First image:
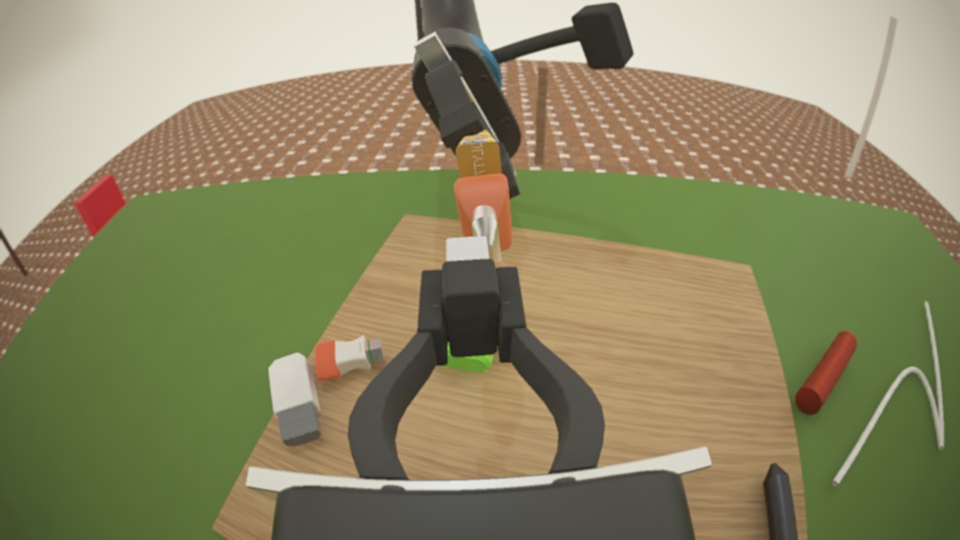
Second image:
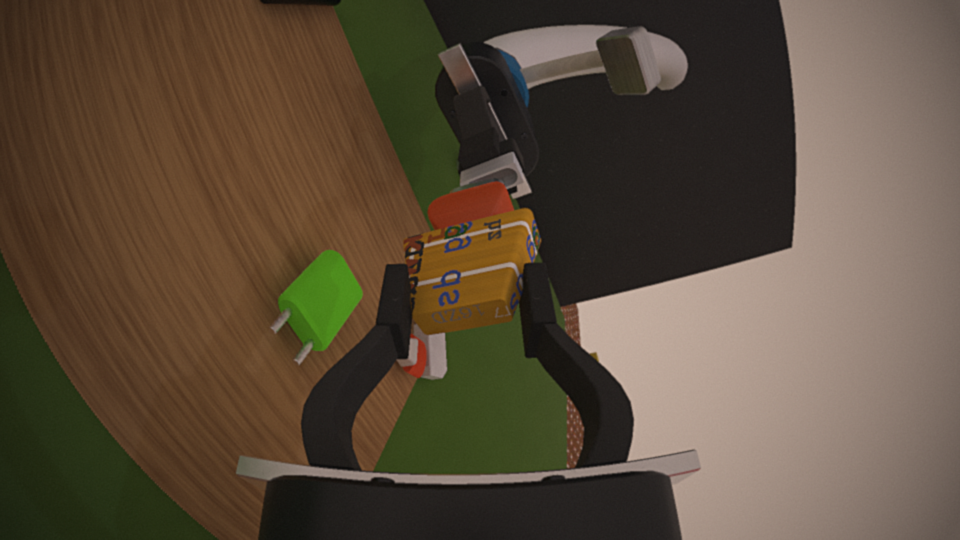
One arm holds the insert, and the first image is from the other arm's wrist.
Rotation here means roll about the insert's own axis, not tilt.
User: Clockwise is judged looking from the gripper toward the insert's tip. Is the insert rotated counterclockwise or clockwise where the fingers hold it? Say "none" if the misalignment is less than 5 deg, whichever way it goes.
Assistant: counterclockwise
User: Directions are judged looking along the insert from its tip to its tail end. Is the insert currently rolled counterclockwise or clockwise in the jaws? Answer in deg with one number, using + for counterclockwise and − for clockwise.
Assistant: -20
